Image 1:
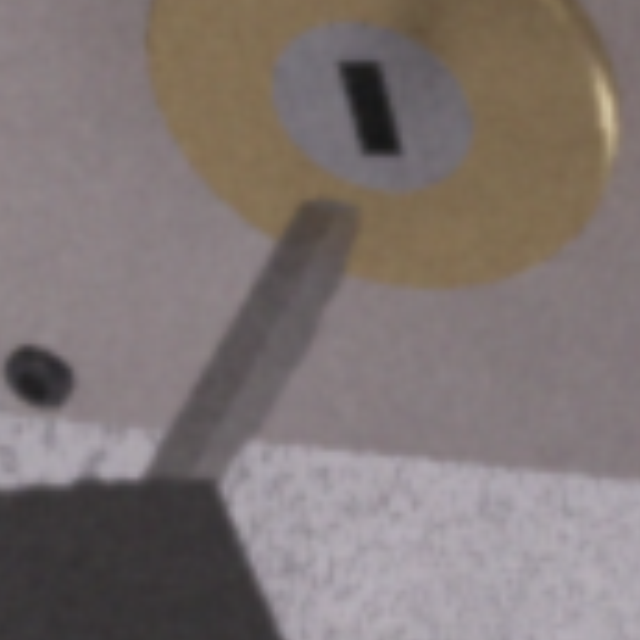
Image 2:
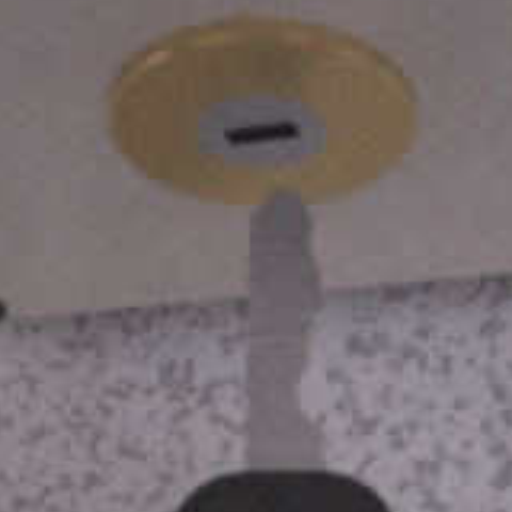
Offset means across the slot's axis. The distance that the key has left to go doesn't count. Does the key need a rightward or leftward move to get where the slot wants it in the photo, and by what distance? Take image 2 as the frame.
Leftward, 2.3 mm

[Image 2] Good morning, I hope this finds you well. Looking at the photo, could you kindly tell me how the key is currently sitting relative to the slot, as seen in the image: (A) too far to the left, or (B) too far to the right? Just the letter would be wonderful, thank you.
B

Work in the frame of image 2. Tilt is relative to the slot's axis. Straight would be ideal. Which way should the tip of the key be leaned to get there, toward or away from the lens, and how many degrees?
Away from the lens, 2°

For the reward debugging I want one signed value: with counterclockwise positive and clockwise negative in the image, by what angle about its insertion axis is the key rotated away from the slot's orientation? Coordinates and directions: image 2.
-12°

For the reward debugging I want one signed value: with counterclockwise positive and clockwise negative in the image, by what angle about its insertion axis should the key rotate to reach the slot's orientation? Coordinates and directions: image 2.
12°
